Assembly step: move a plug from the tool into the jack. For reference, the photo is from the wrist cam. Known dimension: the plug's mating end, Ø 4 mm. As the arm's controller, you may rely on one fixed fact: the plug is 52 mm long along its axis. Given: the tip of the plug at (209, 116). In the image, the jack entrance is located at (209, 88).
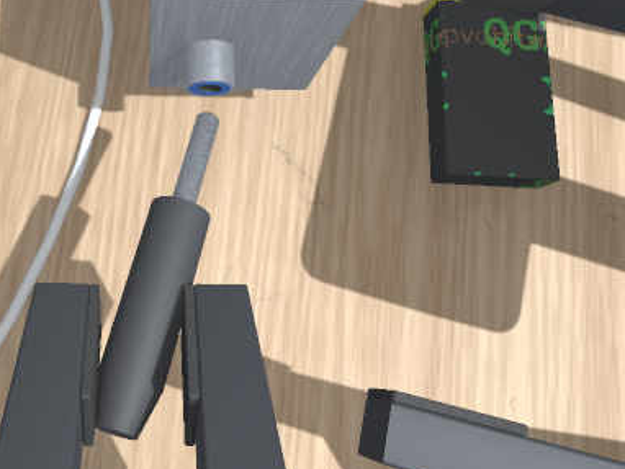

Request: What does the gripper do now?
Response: Tilt the plug's rear end 15° right and 15° to the far side, pivoting on its leading end. Shift the plug 1.4 mm to the near side. Then guide it straight in.
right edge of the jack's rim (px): (222, 88)
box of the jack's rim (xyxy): [196, 84, 222, 92]
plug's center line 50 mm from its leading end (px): (119, 418)
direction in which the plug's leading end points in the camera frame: [0.27, -0.83, 0.49]
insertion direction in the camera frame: [0.00, -0.96, 0.28]
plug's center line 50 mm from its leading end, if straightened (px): (211, 433)
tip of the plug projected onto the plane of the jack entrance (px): (208, 91)
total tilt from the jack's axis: 21°
